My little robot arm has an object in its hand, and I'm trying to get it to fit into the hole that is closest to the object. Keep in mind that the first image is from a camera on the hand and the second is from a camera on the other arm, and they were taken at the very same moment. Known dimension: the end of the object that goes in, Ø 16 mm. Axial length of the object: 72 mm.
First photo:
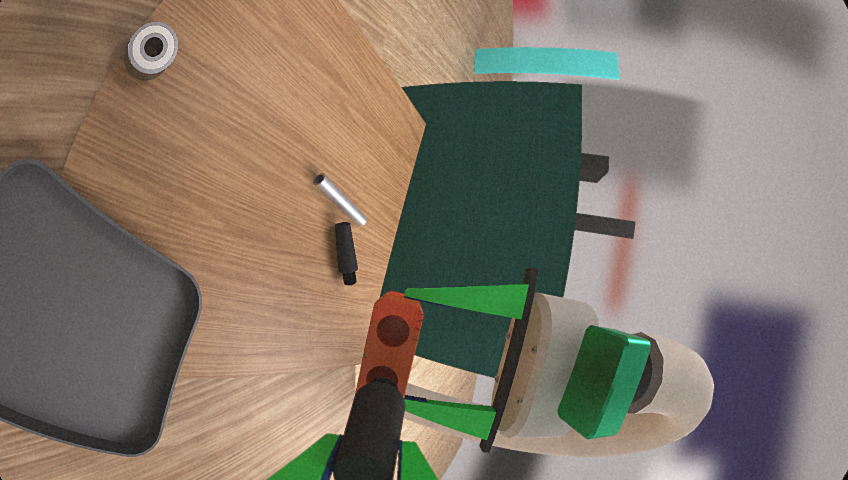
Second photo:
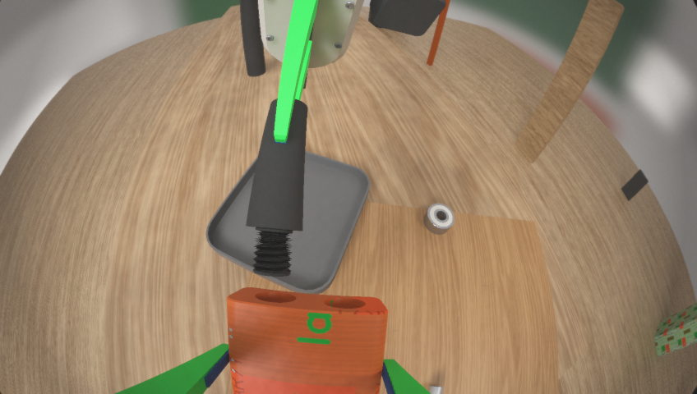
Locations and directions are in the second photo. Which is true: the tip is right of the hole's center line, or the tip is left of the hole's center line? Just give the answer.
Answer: Left
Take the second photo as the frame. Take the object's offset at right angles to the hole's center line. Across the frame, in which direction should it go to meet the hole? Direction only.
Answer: right
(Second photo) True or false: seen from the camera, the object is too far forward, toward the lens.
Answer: True
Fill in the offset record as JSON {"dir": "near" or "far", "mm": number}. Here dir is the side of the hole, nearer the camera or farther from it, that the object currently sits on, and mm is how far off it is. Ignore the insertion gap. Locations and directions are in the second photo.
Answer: {"dir": "near", "mm": 1.1}
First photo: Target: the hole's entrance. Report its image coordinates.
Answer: (381, 380)
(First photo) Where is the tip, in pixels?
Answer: (382, 390)
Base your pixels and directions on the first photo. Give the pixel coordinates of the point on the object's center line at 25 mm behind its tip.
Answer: (377, 411)
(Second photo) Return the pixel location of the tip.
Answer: (271, 273)
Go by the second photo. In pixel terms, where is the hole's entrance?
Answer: (275, 296)
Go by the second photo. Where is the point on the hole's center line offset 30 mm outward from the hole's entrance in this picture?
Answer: (279, 225)
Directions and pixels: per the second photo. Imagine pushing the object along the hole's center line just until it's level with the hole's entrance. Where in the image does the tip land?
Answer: (270, 297)
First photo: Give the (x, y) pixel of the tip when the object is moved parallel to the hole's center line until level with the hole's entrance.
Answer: (384, 383)
